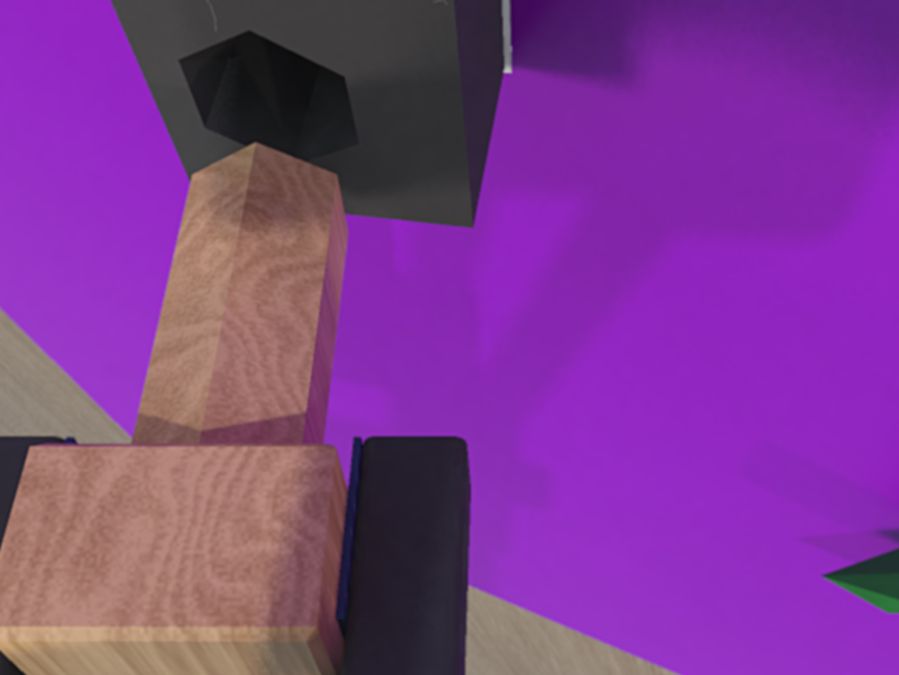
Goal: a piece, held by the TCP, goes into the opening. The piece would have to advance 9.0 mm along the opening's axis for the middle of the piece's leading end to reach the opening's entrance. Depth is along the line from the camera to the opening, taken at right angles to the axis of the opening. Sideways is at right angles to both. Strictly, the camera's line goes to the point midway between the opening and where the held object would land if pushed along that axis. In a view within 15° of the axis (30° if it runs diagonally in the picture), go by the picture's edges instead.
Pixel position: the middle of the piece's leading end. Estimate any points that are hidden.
(272,204)
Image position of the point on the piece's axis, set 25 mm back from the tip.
(248,349)
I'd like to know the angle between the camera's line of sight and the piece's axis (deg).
46.7
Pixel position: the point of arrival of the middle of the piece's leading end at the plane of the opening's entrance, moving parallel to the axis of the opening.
(287,153)
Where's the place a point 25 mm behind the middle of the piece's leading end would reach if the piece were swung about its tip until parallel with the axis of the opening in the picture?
(226,360)
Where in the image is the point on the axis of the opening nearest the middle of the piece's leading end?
(255,156)
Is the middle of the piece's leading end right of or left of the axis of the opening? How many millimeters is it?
4 mm right
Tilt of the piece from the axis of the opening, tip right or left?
left
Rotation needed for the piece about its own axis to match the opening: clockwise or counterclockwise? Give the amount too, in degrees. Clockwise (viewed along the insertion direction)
0.0 degrees
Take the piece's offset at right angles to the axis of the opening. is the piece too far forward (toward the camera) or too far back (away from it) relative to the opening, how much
too far back, 9 mm
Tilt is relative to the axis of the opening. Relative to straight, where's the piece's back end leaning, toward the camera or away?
It's leaning toward the camera.
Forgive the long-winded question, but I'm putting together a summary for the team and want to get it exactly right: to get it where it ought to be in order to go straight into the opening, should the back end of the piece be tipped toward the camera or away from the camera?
Away
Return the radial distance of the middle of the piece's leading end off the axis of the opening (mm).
10
